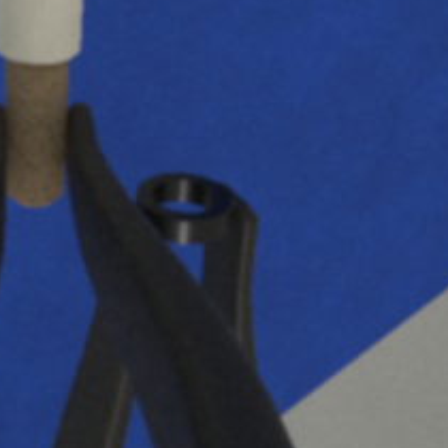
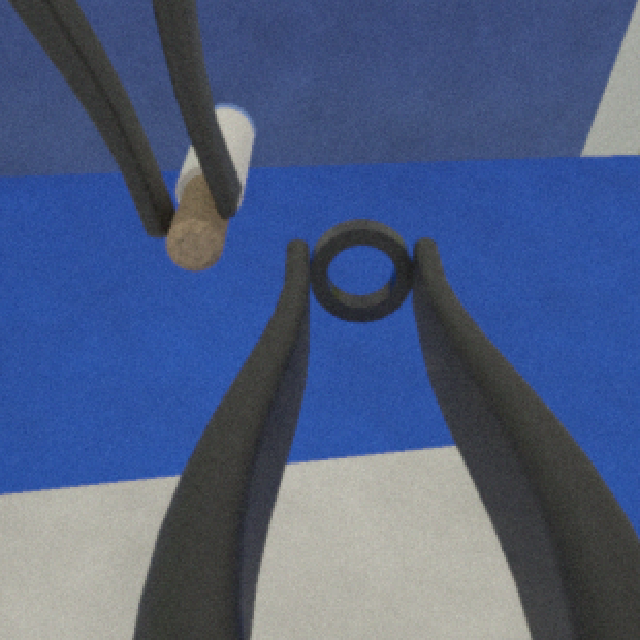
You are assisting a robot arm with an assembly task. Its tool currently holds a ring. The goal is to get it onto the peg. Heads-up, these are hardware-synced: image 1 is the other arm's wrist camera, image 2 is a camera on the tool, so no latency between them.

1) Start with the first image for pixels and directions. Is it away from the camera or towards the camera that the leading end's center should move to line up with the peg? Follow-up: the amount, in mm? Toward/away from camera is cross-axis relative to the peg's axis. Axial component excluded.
15.3 mm towards

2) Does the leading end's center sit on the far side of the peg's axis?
yes

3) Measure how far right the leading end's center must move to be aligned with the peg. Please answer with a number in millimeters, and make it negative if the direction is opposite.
-30.1

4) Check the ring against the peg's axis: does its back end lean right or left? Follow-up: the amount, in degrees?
0°
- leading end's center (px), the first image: x=184, y=195
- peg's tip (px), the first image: x=33, y=197
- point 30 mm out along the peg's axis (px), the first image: x=31, y=323
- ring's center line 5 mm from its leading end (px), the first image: x=182, y=216
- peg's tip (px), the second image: x=193, y=249
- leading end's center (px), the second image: x=360, y=265
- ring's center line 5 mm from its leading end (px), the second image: x=361, y=276
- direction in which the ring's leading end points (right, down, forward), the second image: [0.00, -0.37, 0.93]
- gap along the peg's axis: 5.9 mm
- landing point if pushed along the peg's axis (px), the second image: x=359, y=252
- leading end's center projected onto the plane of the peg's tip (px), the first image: x=186, y=170

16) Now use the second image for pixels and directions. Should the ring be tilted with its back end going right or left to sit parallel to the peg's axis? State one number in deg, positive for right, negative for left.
0
